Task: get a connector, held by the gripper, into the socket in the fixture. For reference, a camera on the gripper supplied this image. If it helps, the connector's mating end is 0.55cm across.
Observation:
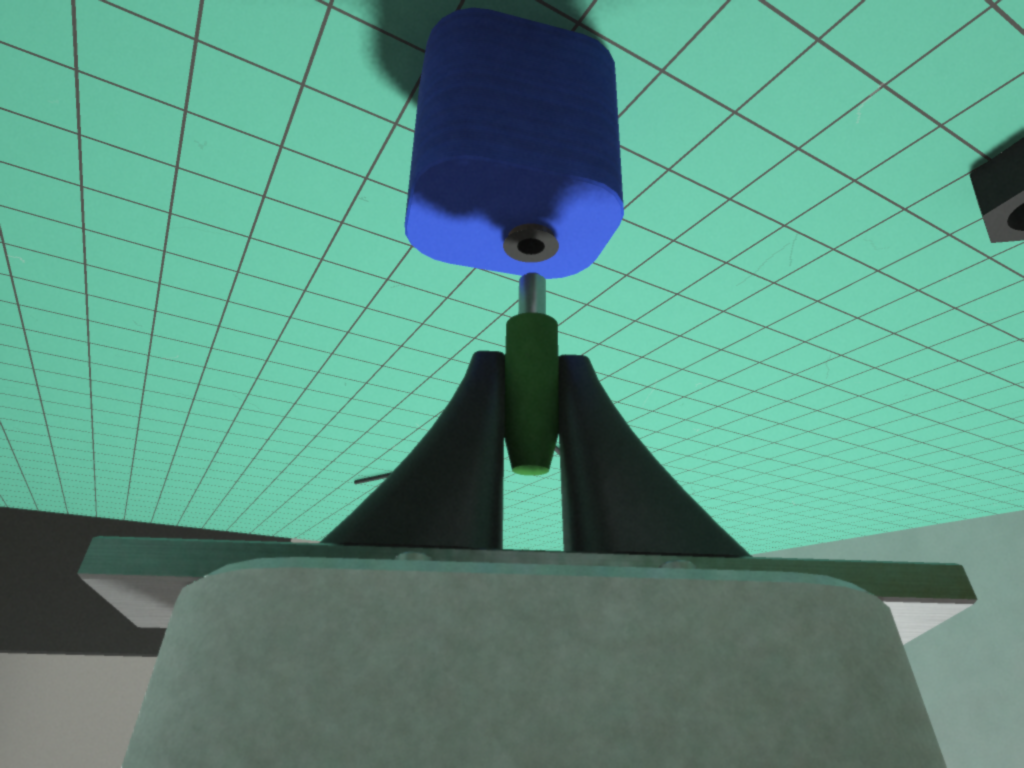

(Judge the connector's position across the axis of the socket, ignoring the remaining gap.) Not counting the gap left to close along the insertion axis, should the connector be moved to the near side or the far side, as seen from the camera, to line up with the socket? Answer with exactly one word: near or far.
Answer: far
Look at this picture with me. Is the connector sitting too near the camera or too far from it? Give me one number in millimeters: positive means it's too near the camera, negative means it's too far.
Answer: +0.9 mm
